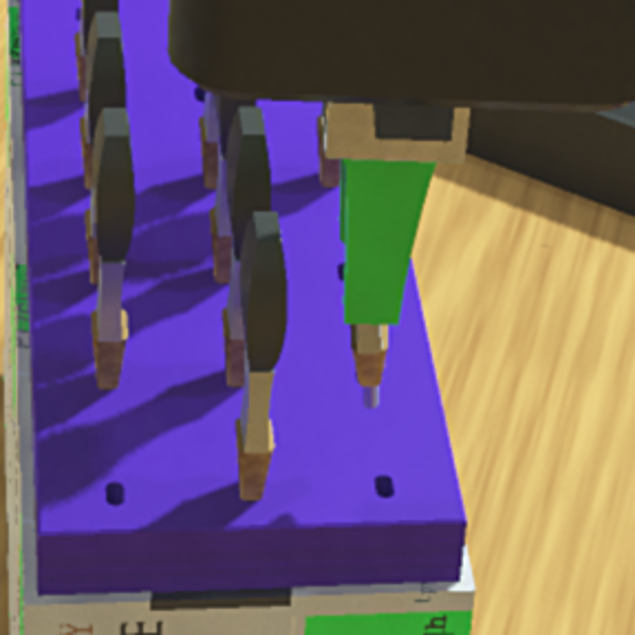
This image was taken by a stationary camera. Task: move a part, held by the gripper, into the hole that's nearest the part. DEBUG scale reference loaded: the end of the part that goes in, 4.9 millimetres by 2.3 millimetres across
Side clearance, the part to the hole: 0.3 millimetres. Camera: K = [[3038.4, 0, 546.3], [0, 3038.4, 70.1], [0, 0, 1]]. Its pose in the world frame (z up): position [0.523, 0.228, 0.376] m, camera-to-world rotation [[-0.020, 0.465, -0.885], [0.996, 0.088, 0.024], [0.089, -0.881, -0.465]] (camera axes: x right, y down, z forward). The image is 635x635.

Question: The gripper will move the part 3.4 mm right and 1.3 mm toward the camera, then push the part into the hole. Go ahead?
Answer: No. Tilt the part's tail end 3.6 degrees right and 16.2 degrees away from the camera, pivoting on its leading end. Turn it 4.3 degrees counterclockwise, as seen from its tail end. Then make that move, and push it straight in.
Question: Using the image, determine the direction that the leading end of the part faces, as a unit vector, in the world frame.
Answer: [-0.35, 0.05, -0.94]
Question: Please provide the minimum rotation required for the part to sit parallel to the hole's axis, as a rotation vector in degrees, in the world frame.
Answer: [-3, -16, 0]
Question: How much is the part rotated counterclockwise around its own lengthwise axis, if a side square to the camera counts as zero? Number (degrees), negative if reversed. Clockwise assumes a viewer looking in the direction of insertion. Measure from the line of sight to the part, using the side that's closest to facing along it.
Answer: +0.8
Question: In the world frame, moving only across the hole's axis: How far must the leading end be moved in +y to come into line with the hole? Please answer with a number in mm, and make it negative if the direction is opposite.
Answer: +3.4
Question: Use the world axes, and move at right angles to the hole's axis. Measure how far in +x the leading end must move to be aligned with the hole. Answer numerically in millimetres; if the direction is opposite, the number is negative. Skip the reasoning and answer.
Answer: +1.3
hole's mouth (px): (384, 486)
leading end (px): (370, 396)
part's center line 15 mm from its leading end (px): (369, 336)
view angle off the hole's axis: 50.1 degrees
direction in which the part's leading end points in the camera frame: [-0.03, 0.67, 0.74]
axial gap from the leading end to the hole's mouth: 16.1 mm
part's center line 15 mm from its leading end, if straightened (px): (377, 316)
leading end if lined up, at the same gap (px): (392, 403)
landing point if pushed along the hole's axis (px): (362, 479)
